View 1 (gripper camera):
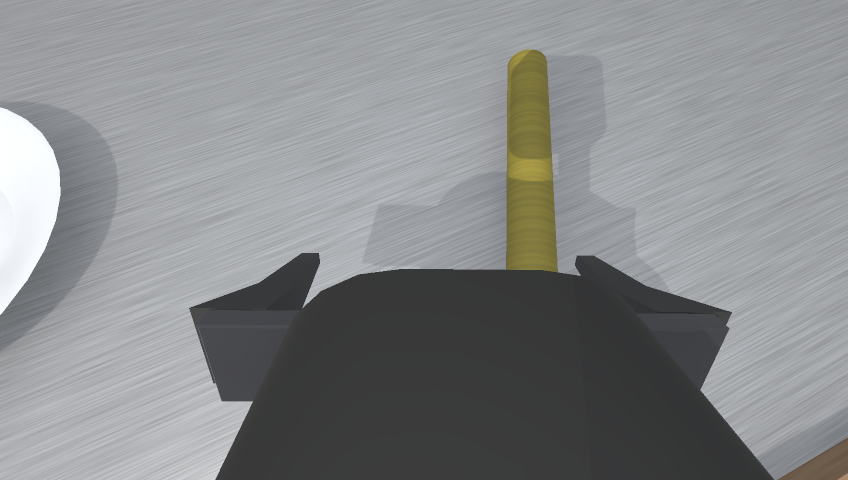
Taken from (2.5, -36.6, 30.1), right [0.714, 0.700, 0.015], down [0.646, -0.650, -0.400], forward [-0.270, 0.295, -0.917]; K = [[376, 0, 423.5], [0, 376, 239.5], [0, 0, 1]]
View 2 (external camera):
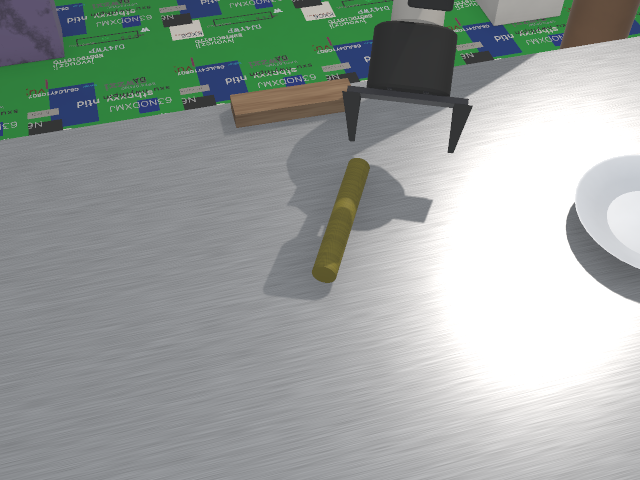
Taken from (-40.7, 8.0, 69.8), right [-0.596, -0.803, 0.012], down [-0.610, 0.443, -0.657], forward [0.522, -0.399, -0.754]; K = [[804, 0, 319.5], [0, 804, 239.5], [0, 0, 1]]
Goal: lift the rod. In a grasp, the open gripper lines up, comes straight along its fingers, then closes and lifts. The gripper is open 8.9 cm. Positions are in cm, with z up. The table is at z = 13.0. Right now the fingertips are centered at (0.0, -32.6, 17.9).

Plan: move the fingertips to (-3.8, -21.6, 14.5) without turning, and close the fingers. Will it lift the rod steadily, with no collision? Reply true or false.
true
